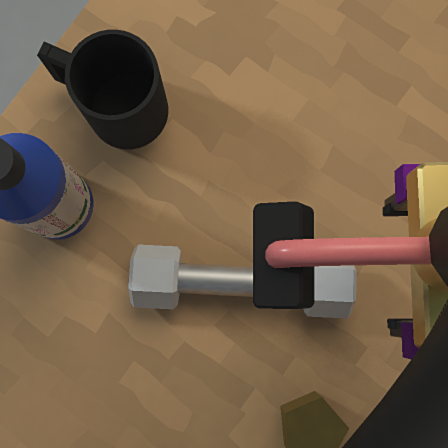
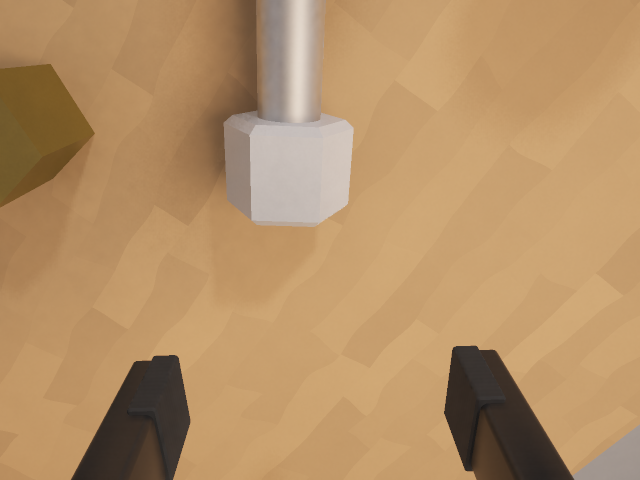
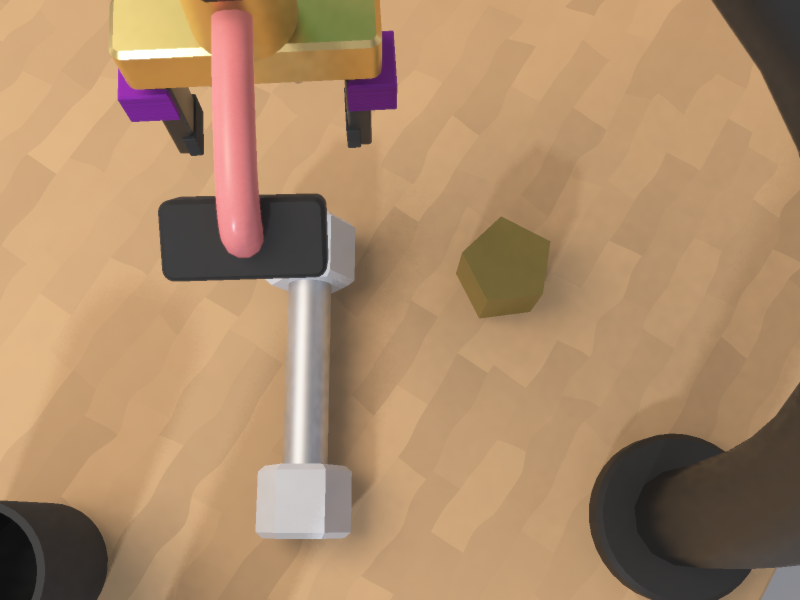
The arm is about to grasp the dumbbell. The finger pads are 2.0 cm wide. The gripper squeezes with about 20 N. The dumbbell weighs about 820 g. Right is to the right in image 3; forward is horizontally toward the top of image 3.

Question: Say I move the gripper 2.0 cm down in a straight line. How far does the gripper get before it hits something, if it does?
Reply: All the way
